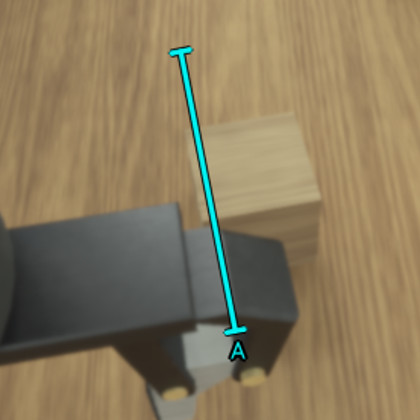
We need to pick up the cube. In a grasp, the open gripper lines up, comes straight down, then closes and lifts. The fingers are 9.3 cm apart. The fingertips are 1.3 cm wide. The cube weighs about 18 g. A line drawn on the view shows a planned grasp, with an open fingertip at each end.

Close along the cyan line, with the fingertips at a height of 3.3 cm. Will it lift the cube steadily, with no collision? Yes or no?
No
